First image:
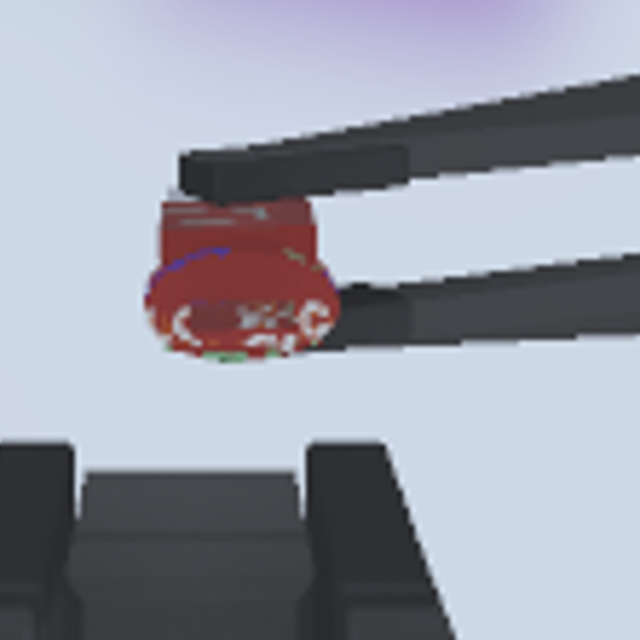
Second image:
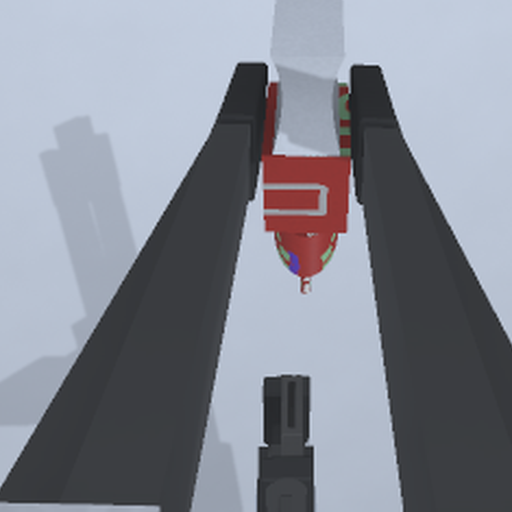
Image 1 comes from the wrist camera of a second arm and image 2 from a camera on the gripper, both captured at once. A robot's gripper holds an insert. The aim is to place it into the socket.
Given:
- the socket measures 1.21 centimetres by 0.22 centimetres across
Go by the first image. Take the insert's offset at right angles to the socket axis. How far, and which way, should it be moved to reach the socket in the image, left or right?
5.6 mm left
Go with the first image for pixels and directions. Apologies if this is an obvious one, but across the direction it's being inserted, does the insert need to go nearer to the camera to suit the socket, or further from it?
nearer
